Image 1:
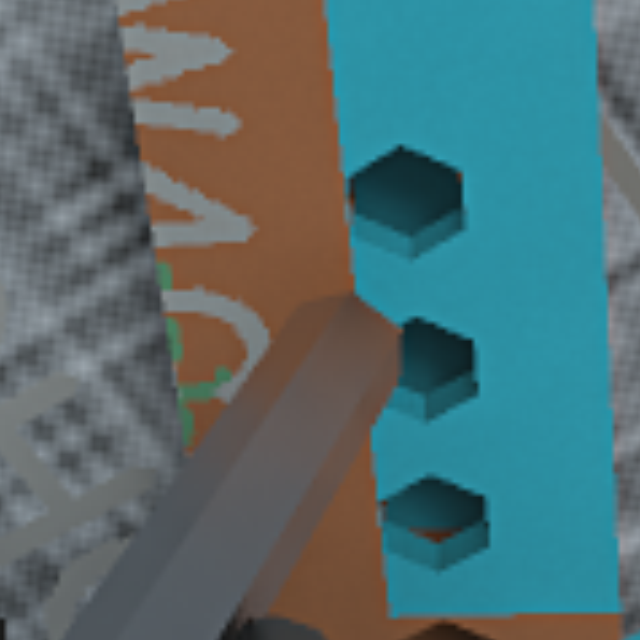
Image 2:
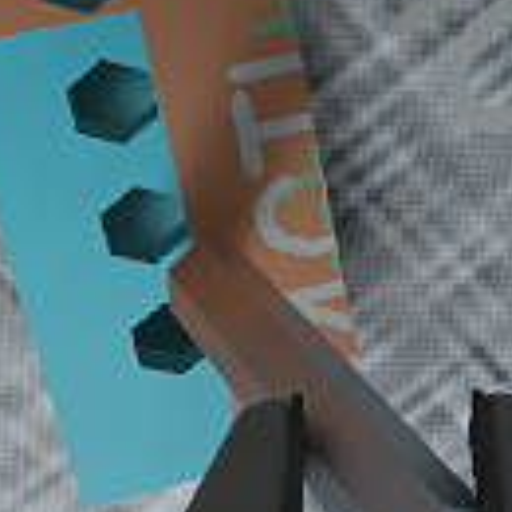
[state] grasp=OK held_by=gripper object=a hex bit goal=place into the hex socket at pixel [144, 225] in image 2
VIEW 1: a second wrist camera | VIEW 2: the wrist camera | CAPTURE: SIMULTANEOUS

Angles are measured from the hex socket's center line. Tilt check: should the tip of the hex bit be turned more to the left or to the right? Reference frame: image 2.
right
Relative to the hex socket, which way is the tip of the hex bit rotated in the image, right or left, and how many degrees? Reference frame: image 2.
Left, 18 degrees
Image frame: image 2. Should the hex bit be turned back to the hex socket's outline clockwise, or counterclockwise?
counterclockwise
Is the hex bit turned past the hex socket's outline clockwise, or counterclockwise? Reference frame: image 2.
clockwise
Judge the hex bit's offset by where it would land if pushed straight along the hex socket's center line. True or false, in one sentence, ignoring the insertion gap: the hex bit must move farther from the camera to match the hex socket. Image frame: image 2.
False, it must not move farther from the camera.
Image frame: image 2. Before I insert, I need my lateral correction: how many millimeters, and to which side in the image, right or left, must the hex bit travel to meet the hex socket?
5.0 mm, left
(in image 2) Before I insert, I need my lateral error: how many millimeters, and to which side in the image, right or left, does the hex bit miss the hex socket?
5.0 mm, right
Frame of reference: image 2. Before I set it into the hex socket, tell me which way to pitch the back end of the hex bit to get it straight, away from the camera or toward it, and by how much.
Away from the camera by 3°
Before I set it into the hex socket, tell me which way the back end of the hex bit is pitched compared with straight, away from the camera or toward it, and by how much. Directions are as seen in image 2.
Toward the camera by 3°
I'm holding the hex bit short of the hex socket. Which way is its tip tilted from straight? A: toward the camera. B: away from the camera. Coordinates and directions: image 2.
B
